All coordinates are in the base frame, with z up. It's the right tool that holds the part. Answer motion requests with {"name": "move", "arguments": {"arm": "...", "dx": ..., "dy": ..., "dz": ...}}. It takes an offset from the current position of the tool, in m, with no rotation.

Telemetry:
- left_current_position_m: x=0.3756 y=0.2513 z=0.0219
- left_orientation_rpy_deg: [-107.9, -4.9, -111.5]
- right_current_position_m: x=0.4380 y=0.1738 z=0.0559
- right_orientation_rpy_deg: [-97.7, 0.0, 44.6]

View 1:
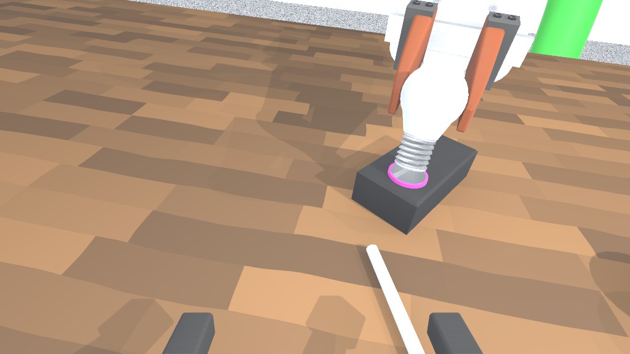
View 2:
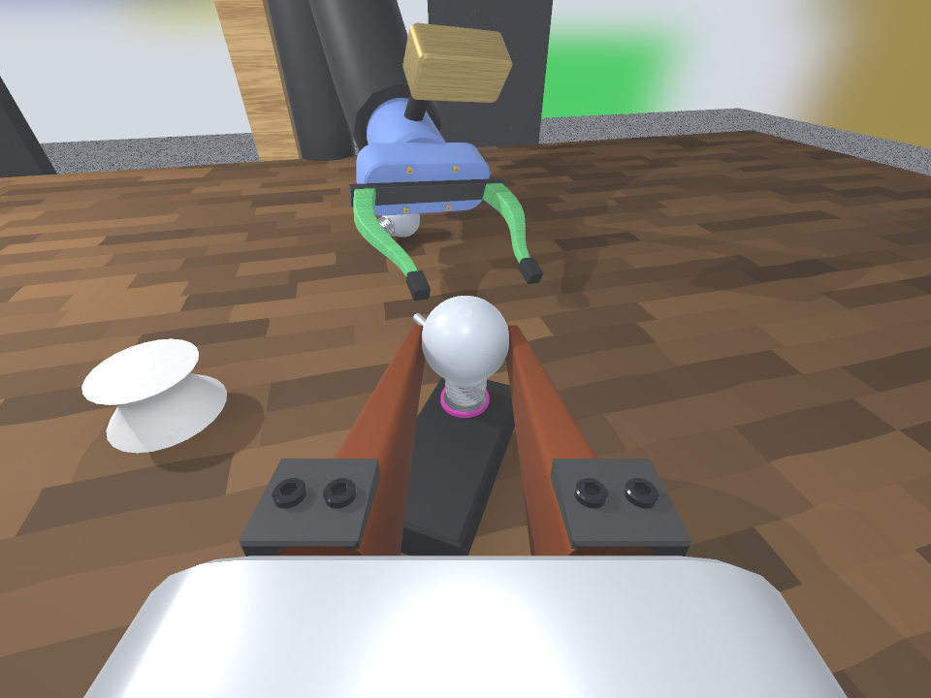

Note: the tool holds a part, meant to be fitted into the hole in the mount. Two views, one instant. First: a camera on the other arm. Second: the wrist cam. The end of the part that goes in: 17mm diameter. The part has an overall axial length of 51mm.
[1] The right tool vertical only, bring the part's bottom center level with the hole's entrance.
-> {"name": "move", "arguments": {"arm": "right", "dx": 0.0000, "dy": 0.0000, "dz": -0.0041}}
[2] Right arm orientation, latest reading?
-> [-97.7, 0.0, 44.6]
